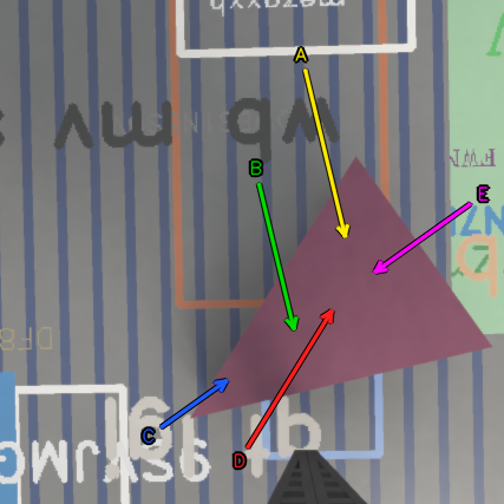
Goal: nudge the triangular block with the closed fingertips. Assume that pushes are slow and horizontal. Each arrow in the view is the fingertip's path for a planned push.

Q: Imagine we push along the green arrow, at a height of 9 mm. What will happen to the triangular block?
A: It slides, and turns counterclockwise by about 25° (seen from above).
